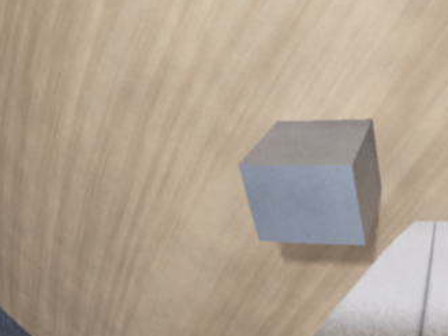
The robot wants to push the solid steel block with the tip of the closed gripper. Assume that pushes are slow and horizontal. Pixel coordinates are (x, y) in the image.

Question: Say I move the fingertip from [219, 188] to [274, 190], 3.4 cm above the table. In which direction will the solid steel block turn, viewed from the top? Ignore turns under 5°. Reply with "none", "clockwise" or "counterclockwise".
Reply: none
